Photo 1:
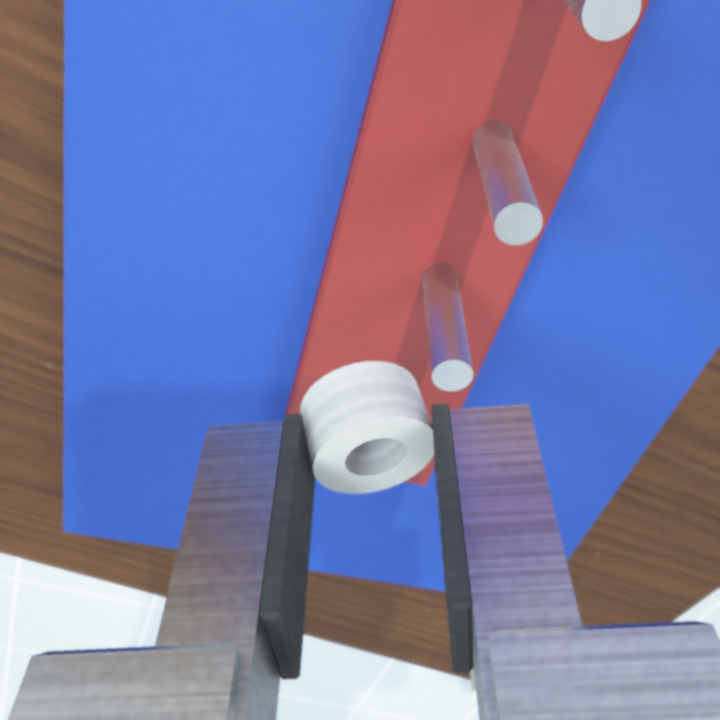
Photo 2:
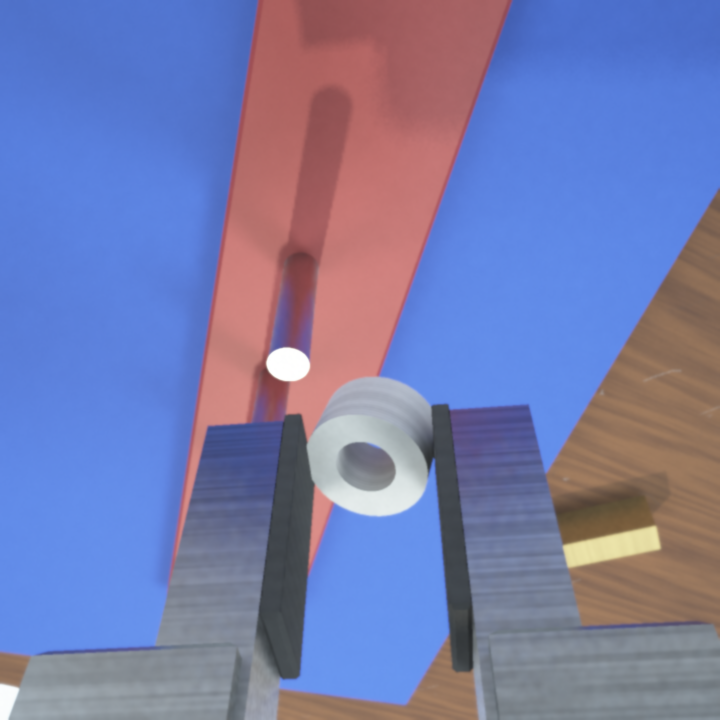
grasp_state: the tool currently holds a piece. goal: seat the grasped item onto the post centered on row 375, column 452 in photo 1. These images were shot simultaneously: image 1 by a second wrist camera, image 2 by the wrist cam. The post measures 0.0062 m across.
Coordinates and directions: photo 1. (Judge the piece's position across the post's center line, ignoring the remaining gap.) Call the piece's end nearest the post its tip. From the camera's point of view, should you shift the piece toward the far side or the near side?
The far side

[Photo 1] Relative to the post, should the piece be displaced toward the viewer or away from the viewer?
Away from the viewer

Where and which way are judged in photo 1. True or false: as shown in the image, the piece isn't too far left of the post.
False

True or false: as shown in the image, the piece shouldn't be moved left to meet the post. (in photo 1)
True

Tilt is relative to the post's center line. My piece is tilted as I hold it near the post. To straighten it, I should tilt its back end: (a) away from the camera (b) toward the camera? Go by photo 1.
b

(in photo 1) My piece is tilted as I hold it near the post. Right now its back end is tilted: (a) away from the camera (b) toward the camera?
a

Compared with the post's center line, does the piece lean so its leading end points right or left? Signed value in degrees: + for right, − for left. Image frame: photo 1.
-12.9
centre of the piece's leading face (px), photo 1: (359, 400)
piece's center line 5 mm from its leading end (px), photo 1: (367, 429)
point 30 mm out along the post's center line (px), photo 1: (473, 538)
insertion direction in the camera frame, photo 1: [0.01, -0.63, 0.78]
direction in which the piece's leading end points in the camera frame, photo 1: [-0.23, -0.72, 0.65]
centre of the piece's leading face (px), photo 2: (381, 425)
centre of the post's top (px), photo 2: (288, 364)
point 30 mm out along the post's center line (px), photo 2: (266, 526)
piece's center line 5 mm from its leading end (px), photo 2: (373, 446)
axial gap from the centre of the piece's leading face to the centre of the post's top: 9.4 mm
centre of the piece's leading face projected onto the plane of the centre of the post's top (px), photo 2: (381, 382)
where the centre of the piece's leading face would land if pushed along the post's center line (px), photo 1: (359, 357)
